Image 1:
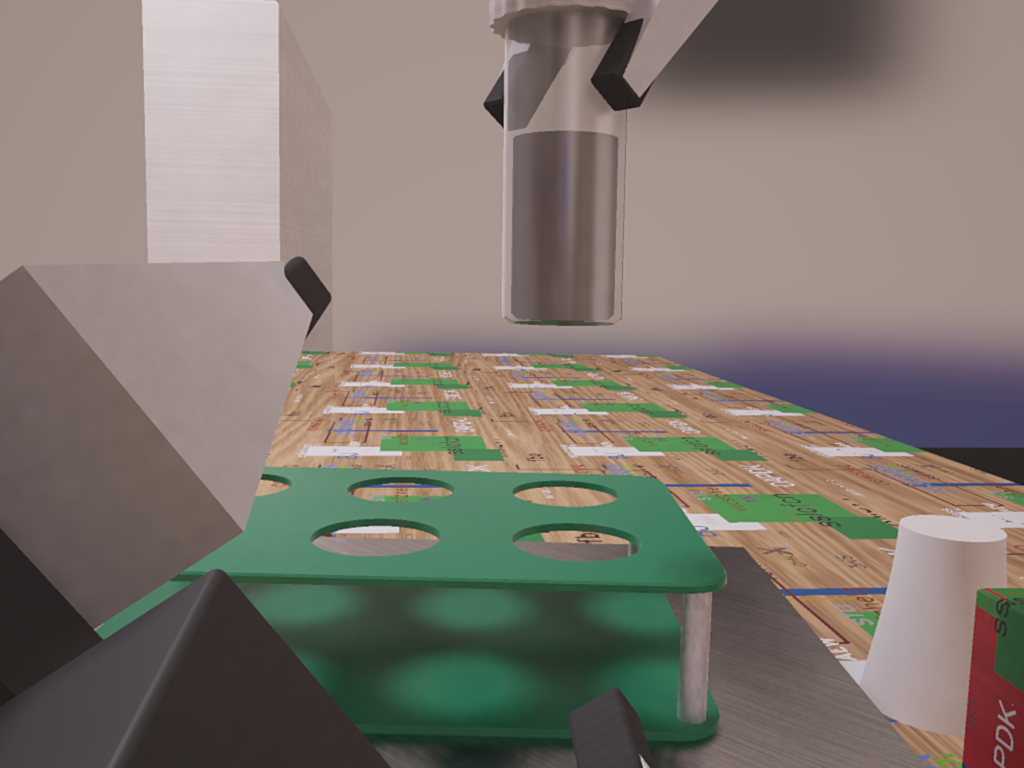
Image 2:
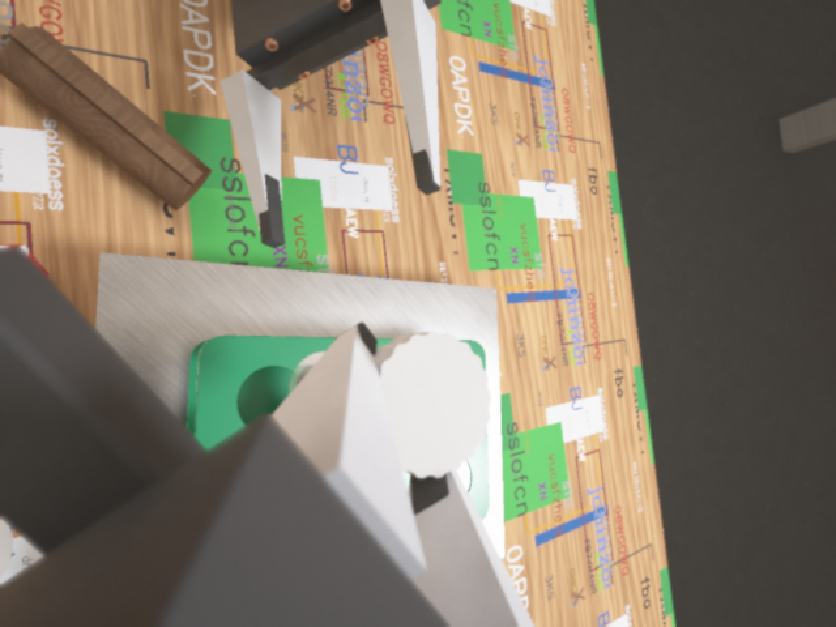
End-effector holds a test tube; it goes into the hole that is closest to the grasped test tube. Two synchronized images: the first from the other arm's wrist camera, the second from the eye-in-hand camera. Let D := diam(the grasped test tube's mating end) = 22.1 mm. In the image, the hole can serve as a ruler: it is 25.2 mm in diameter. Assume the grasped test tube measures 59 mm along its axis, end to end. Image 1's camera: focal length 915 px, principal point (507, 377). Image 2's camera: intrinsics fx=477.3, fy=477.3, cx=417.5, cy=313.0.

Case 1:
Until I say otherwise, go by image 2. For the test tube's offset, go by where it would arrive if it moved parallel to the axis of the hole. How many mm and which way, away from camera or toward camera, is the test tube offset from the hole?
3 mm away from the camera.
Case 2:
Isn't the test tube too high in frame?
Yes
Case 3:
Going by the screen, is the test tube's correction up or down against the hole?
The correction is down on the screen.
